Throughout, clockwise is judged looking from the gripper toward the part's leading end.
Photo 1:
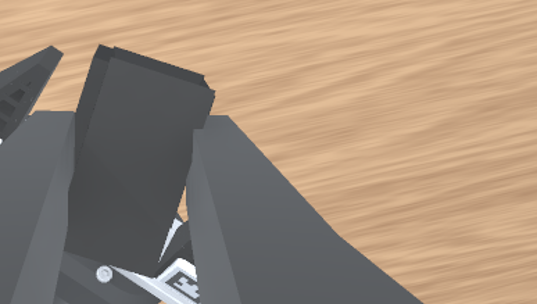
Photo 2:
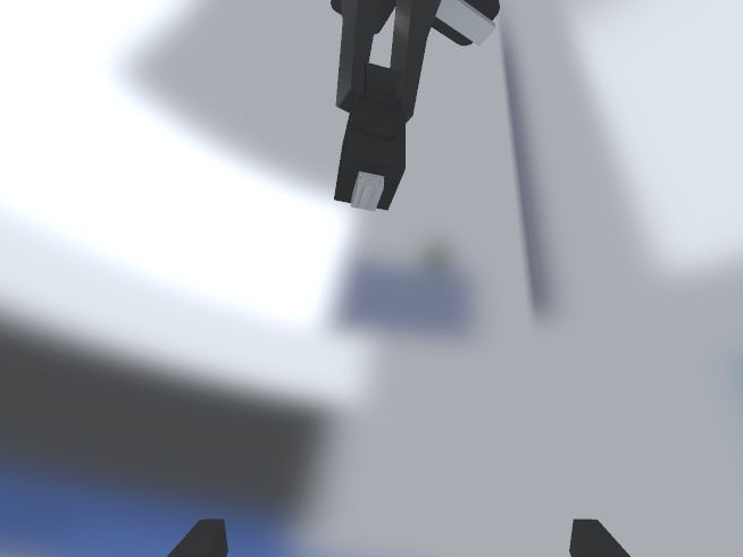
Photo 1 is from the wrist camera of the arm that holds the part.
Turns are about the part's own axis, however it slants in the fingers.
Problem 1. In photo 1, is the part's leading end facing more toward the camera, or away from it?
Away

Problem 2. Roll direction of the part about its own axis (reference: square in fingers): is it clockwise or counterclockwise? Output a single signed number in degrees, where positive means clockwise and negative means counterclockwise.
16

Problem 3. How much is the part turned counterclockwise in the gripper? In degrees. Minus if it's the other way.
-16
